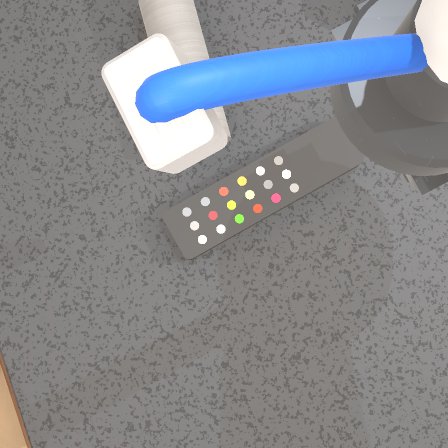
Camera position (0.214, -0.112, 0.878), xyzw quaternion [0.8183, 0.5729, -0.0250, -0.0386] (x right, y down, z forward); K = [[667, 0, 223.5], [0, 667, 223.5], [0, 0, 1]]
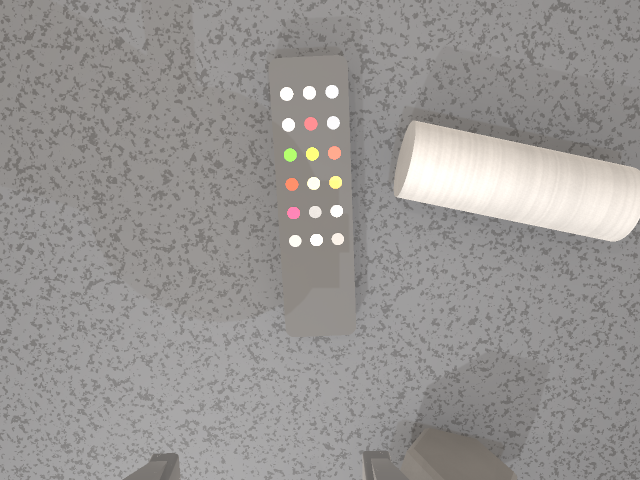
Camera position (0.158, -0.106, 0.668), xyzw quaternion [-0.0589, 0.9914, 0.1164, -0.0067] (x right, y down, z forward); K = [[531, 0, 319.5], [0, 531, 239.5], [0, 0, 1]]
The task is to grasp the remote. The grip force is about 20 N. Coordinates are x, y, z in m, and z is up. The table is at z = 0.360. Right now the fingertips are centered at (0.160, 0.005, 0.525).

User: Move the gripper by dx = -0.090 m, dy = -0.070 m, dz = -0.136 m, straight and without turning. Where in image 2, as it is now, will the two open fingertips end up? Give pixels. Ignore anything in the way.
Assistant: (422, 211) and (527, 210)

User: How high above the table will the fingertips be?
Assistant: 0.029 m

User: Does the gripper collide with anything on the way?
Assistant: Yes

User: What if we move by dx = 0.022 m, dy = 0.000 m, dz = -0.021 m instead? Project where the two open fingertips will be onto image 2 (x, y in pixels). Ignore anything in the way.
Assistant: (134, 432) and (295, 430)

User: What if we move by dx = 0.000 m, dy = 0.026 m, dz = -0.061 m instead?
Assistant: (213, 436) and (343, 435)

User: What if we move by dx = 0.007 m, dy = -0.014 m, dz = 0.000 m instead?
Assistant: (160, 436) and (345, 434)

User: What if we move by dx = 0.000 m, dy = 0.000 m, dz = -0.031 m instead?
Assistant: (202, 423) and (355, 421)
